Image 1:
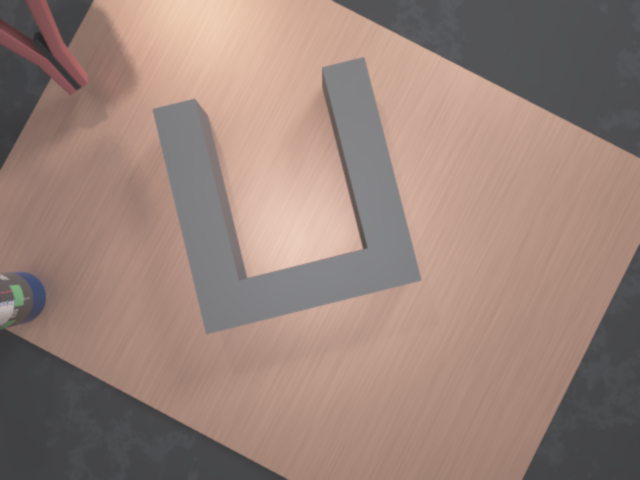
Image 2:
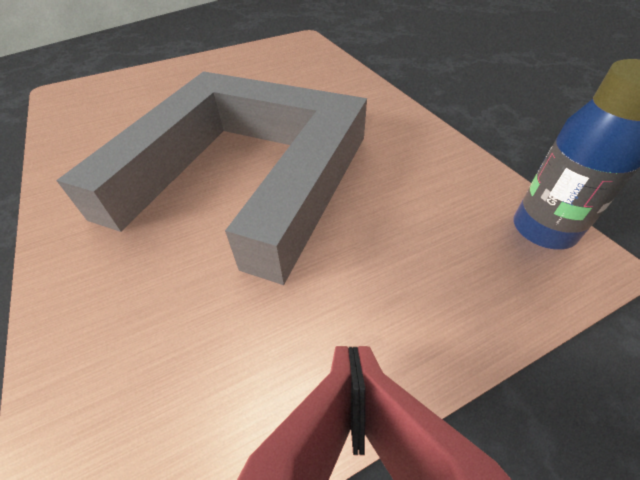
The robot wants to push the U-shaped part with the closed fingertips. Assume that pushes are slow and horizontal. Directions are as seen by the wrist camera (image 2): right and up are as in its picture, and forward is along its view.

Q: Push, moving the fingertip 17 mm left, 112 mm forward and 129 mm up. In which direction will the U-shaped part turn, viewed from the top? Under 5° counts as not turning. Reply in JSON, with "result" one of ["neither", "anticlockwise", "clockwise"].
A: {"result": "anticlockwise"}

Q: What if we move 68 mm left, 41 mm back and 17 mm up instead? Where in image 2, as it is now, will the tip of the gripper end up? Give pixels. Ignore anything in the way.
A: (143, 367)

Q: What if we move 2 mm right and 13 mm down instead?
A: (356, 403)
